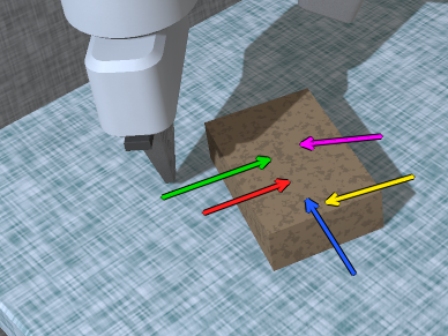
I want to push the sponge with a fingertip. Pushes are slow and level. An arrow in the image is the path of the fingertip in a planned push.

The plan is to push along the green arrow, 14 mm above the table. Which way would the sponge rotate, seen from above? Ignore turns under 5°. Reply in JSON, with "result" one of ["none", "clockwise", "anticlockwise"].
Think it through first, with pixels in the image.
The push goes from [163, 197] to [268, 159].
In the image, it goes mostly right.
The center of mass is at [291, 173].
The push's line passes above the center of mass.
Pushing right, above the center of mass, turns it clockwise.
Answer: {"result": "clockwise"}
